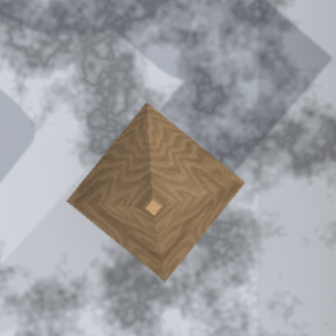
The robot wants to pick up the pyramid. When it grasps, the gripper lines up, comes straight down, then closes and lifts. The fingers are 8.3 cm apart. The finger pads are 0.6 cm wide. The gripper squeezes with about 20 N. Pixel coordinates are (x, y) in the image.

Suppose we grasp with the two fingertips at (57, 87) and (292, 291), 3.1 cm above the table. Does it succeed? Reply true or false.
true
